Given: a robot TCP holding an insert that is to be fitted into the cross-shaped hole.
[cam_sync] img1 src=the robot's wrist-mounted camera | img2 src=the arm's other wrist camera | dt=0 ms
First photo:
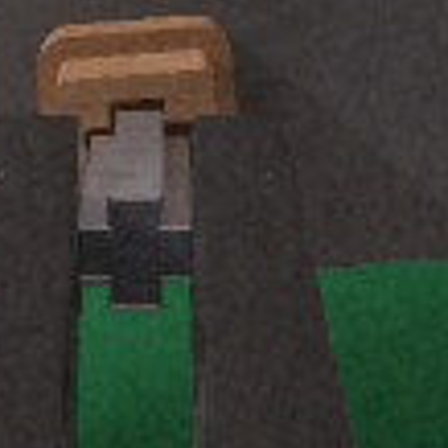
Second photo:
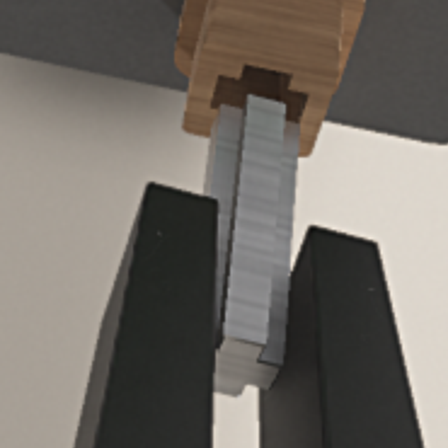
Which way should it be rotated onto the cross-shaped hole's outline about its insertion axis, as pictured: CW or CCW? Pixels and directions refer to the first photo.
CCW

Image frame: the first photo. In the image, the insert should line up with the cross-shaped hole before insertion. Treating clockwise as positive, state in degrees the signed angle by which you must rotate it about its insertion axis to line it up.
-5°

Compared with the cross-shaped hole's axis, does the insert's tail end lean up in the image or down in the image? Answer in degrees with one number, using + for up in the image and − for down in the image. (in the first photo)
-1

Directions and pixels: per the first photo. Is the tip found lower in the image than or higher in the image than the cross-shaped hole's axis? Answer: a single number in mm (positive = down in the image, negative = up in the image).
-0.2

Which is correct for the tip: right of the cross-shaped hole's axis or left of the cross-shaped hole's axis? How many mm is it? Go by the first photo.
0.0 mm

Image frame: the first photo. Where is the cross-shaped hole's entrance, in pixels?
(139, 152)

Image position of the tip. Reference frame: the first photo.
(139, 158)

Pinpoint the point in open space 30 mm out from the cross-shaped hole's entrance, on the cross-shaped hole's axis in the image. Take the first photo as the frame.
(140, 251)

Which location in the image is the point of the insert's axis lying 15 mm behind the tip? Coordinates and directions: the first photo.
(137, 205)

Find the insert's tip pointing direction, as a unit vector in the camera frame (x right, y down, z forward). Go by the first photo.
[0.01, -0.04, 1.00]

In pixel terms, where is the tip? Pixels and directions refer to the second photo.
(255, 125)

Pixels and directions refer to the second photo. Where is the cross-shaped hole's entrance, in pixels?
(258, 101)

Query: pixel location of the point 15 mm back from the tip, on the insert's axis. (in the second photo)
(243, 250)

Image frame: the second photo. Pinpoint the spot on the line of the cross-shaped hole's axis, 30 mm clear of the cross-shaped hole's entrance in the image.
(226, 365)

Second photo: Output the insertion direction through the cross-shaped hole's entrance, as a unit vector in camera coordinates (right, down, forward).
[0.10, -0.63, 0.77]

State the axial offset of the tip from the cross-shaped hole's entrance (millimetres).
2.9 mm

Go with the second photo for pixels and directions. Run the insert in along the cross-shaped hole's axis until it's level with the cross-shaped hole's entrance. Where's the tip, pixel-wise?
(258, 102)

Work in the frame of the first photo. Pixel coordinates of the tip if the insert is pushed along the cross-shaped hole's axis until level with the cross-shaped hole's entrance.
(139, 150)
